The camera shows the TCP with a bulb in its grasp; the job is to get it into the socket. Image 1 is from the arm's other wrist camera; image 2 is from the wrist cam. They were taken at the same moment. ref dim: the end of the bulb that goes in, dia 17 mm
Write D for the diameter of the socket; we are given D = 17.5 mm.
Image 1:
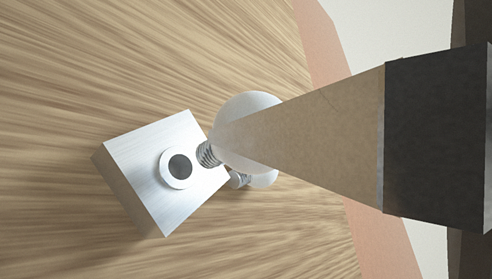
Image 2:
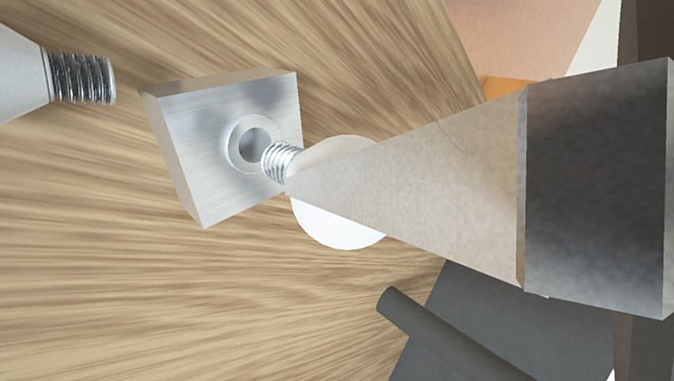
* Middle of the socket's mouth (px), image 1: (181, 166)
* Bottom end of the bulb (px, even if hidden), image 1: (207, 155)
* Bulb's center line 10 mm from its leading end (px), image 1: (217, 150)
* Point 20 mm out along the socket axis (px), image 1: (198, 158)
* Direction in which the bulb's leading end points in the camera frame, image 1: [-0.67, 0.32, 0.67]
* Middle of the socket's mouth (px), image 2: (255, 145)
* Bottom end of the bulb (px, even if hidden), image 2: (276, 159)
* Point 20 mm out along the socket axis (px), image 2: (279, 157)
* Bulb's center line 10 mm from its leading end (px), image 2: (292, 166)
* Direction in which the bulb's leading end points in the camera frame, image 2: [-0.73, -0.34, 0.59]
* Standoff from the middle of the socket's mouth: 23.6 mm
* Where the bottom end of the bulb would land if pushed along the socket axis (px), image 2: (248, 144)
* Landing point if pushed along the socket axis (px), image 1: (186, 165)
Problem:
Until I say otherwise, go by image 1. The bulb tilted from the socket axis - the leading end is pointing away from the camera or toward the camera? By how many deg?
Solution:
Away, 2.9°
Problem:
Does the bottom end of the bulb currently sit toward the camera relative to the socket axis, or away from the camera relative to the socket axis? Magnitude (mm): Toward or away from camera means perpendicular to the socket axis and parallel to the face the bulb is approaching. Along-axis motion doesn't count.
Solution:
Away, 3.7 mm
